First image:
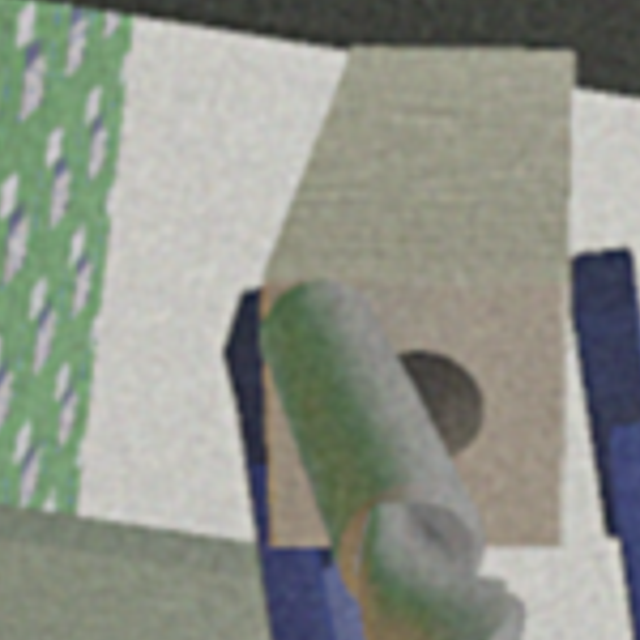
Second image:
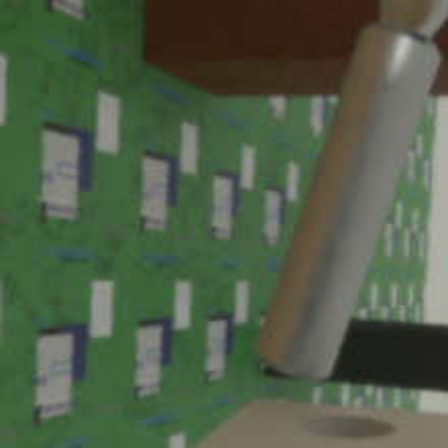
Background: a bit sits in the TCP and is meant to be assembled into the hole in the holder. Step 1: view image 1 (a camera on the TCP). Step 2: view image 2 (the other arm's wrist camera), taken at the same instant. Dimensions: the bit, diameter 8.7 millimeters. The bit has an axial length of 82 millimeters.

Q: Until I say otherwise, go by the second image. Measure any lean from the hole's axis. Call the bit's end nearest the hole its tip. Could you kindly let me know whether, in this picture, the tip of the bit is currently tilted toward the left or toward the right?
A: The tip is tilted toward the left.
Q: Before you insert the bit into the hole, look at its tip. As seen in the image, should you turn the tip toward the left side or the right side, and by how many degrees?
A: The right side, 17 degrees
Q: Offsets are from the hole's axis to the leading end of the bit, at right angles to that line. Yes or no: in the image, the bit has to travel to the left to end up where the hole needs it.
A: No
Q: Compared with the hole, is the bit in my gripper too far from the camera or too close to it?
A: It's too far from the camera.
